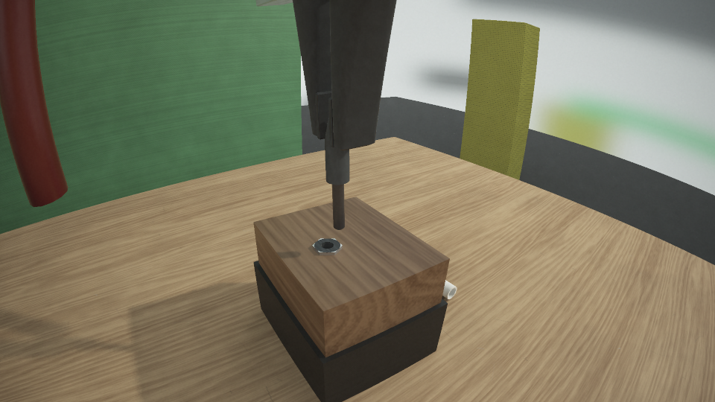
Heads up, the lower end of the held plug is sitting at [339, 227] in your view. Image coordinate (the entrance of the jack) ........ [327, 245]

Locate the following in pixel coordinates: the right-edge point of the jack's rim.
[333, 245]
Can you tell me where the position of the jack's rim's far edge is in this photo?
[327, 242]
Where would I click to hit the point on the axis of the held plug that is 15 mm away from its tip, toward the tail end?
[338, 188]
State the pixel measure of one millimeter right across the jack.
2.7
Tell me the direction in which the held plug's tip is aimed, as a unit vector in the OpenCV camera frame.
[0.00, 0.89, 0.45]
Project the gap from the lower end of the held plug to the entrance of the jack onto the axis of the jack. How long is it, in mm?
9 mm
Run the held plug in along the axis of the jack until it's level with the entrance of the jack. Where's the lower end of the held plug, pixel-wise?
[339, 248]
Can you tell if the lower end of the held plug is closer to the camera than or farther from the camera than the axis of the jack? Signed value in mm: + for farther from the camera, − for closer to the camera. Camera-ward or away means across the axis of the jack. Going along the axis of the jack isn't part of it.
-2
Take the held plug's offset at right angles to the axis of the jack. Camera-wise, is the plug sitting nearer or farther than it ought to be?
nearer
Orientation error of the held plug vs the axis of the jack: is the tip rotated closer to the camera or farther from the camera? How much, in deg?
1° farther
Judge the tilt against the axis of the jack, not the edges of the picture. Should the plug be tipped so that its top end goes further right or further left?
right
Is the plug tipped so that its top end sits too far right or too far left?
left
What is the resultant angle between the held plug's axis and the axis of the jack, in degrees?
2
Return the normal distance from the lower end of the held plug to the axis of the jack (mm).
5
